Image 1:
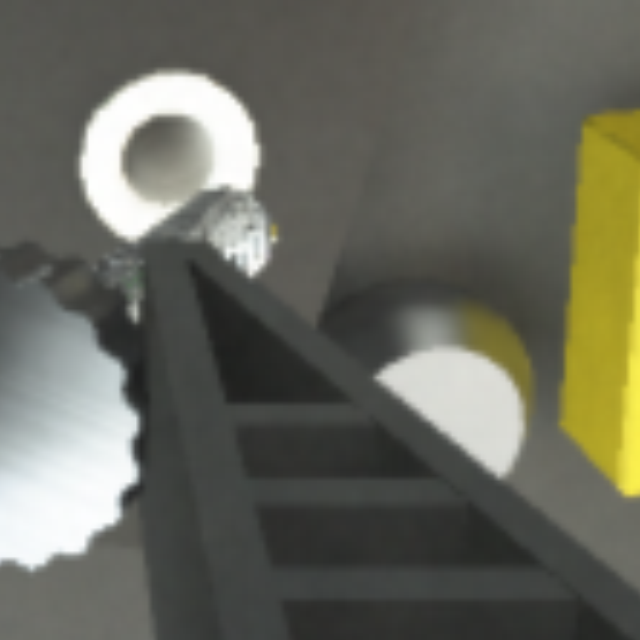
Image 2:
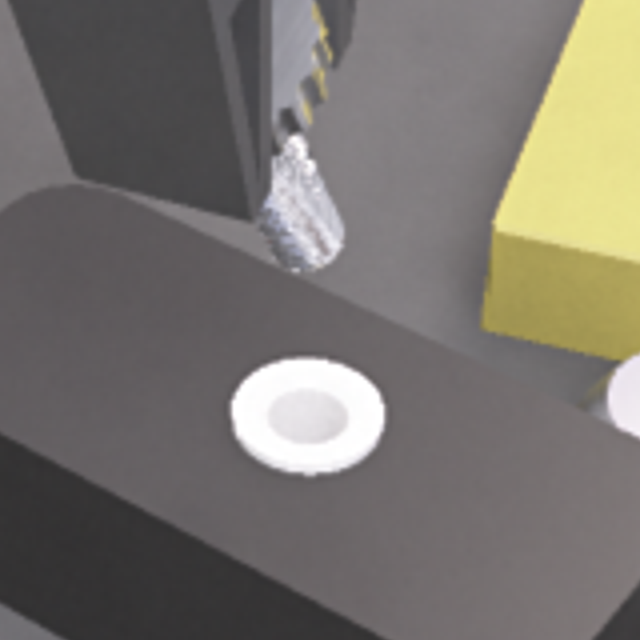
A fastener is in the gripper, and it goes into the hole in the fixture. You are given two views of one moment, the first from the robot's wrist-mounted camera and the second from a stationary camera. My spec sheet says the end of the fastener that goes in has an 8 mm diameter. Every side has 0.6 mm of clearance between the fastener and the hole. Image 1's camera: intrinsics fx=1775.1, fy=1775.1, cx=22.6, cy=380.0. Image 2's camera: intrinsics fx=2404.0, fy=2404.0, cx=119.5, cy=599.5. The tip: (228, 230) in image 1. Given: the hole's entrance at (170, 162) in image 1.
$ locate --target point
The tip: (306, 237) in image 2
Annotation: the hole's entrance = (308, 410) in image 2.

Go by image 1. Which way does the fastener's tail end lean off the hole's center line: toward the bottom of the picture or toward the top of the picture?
up

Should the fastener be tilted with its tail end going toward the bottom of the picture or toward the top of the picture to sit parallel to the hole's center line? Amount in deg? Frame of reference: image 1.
3 degrees down

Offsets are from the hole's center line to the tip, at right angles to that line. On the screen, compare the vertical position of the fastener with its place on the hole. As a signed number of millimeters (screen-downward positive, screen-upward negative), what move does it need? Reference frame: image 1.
+1.3 mm

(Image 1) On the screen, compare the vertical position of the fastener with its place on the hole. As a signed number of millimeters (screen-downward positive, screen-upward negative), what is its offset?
-1.3 mm

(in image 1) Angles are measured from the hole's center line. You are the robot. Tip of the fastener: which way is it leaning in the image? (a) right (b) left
a

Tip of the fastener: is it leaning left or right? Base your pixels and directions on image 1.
Right.
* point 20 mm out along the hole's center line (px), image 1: (216, 230)
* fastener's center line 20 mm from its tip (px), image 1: (139, 301)
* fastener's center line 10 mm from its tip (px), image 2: (287, 200)
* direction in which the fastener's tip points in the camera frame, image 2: [0.26, 0.22, 0.94]
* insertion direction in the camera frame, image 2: [0.01, 0.67, 0.75]
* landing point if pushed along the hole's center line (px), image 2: (296, 407)
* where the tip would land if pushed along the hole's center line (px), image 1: (171, 148)
